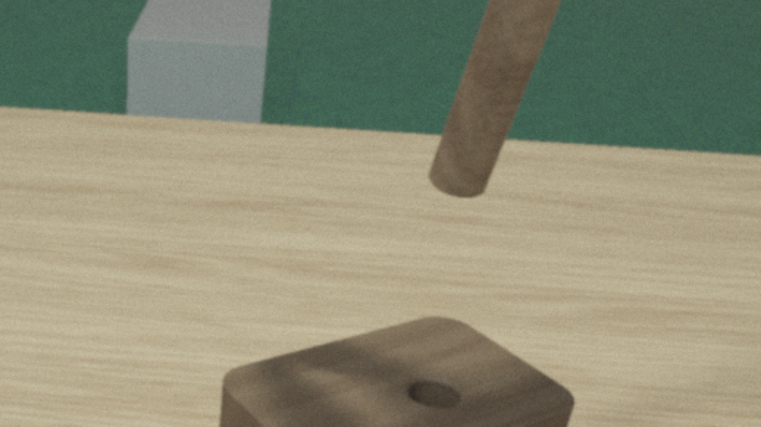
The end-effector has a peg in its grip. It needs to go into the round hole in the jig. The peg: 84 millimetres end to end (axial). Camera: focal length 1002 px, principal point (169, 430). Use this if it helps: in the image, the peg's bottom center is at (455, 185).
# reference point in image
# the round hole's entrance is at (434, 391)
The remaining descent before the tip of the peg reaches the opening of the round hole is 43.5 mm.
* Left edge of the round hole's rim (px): (408, 386)
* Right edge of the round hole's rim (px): (461, 396)
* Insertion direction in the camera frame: [-0.03, 0.82, 0.57]
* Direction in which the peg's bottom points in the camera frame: [-0.14, 0.72, 0.68]
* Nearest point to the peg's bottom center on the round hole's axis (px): (479, 188)
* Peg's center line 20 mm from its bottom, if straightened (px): (478, 71)
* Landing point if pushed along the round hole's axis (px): (413, 387)
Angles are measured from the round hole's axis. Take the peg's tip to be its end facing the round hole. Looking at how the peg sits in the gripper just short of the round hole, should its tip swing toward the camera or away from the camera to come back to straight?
Its tip should swing 6° toward the camera.
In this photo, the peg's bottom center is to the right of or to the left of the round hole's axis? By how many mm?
4.3 mm left
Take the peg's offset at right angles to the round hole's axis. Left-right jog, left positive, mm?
-4.3 mm
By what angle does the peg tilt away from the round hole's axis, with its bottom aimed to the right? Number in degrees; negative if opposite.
-8
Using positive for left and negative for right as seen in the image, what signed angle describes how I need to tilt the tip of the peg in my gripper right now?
-8°
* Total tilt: 10 deg
